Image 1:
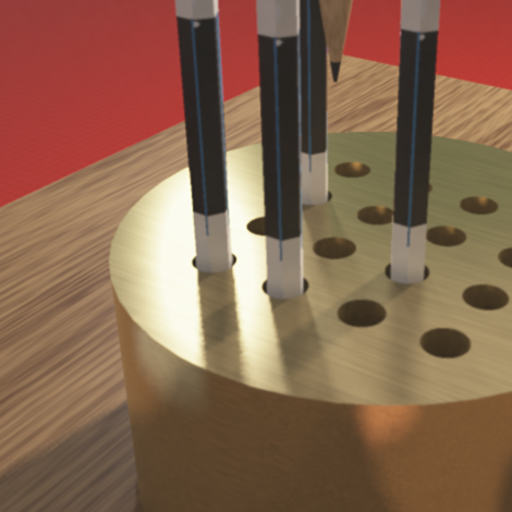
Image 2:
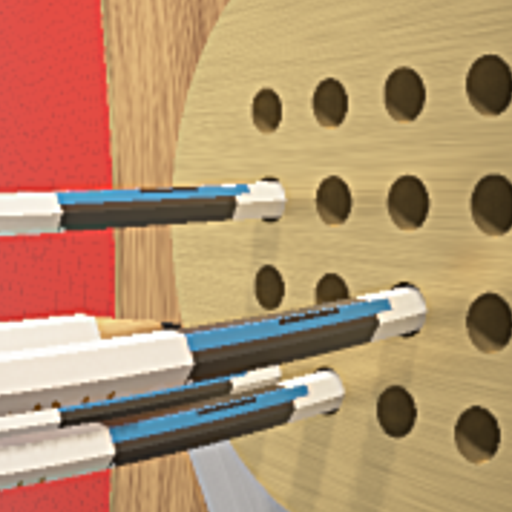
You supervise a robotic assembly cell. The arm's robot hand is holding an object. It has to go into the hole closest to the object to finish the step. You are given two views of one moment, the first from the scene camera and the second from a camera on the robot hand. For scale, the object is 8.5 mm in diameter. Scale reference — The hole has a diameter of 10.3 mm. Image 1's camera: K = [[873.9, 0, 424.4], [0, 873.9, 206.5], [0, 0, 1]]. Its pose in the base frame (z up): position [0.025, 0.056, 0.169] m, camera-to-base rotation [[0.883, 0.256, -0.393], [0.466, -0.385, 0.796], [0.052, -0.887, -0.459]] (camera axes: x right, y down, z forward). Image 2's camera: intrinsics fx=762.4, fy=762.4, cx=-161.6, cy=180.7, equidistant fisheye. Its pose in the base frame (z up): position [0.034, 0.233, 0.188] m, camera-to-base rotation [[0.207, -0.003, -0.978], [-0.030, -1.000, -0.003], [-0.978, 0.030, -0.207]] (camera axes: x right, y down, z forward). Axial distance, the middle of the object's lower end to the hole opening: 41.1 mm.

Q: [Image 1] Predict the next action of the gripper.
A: It's lined up and straight, so slide it straight in.
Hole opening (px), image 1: (334, 247)
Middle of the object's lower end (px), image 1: (335, 81)
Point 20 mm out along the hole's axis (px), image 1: (334, 170)
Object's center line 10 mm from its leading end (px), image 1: (335, 35)
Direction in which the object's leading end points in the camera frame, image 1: [-0.05, 0.89, 0.46]
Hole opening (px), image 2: (331, 298)
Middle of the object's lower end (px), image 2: (179, 325)
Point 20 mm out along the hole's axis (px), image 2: (264, 310)
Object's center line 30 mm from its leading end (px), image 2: (27, 346)
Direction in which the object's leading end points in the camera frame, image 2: [0.98, -0.03, 0.21]
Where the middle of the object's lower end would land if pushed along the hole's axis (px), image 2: (332, 299)
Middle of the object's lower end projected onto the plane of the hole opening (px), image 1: (334, 248)
